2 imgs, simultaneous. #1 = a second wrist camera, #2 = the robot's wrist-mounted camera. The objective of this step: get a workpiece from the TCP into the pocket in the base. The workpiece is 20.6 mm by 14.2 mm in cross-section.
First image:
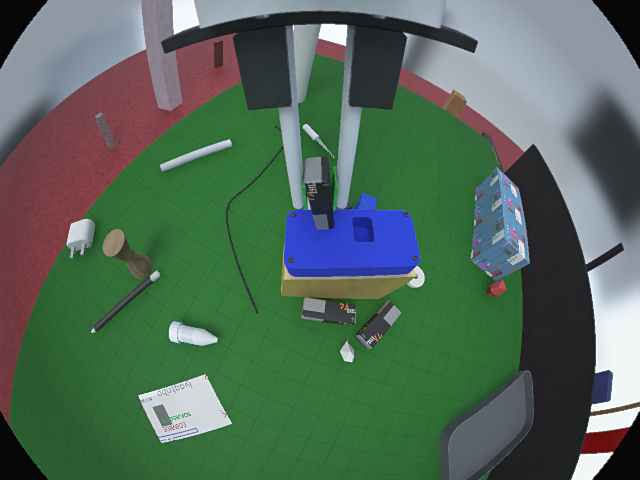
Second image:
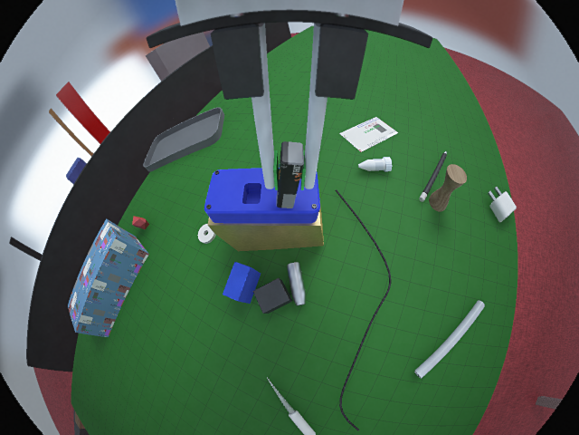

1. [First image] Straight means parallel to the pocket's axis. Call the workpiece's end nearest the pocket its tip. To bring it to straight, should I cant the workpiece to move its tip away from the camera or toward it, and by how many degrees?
Tip toward the camera, 2°
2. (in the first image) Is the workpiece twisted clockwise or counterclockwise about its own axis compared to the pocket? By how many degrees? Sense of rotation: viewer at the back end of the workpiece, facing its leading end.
0°
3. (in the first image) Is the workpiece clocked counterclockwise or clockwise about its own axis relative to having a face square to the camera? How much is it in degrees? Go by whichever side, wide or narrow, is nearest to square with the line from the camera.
Clockwise, 7°
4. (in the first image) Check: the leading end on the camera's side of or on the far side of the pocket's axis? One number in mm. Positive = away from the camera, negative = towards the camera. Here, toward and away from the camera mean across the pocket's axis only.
1
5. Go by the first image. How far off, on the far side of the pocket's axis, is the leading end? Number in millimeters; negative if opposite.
1
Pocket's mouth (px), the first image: (363, 229)
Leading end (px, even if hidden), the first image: (324, 218)
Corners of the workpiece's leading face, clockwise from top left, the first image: (316, 208), (332, 207), (333, 228), (316, 229)
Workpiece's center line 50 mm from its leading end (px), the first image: (317, 171)
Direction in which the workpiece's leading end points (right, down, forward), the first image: [0.11, 0.45, 0.88]
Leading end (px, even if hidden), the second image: (285, 197)
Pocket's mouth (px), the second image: (252, 193)
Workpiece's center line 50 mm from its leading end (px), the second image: (292, 154)
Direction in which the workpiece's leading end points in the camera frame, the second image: [-0.11, 0.47, 0.88]
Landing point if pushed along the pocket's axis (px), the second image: (285, 200)
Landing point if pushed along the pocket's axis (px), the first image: (324, 220)
